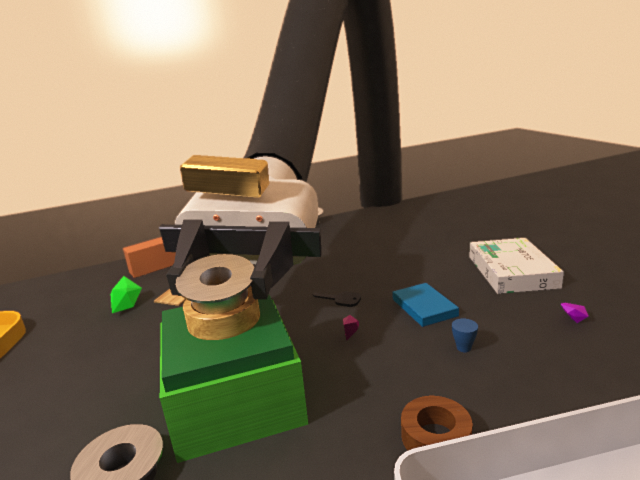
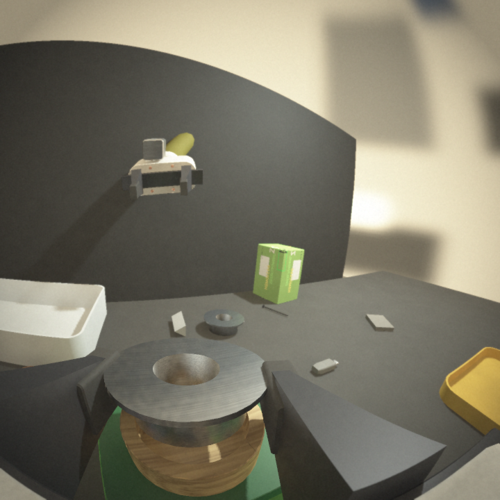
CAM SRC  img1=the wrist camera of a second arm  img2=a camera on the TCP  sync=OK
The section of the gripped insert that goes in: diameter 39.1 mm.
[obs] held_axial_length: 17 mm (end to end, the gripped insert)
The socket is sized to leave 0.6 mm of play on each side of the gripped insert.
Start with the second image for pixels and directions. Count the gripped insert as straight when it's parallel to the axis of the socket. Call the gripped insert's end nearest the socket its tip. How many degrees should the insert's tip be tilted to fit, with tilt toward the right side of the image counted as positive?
-2°

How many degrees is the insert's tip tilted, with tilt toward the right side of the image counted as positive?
2°

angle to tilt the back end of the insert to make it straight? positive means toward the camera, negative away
+10°

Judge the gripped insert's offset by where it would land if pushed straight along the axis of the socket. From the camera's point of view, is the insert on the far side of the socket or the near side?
The far side

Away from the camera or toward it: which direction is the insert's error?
Away from the camera.

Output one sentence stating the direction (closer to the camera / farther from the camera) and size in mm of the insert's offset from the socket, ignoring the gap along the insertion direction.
The insert is 1.6 mm farther from the camera.
